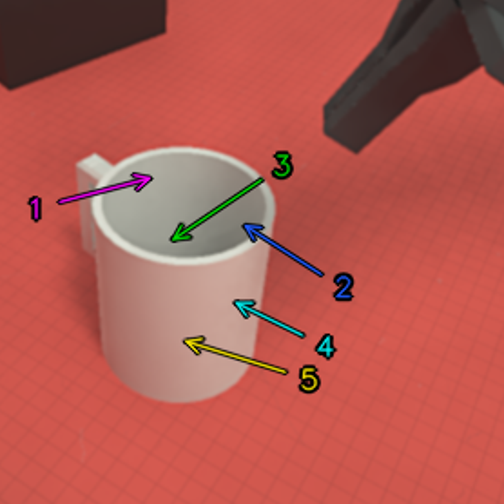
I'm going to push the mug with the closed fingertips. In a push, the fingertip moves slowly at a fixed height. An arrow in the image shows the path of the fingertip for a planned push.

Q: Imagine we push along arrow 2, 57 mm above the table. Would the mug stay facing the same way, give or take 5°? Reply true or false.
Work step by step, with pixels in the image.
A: The push goes from [321, 274] to [245, 225].
In the image, it goes mostly left.
The center of mass is at [170, 277]. Projected to the push's height, it's at [171, 249].
The push's line passes above the center of mass.
Pushing left, above the center of mass, turns it counterclockwise.
Answer: false
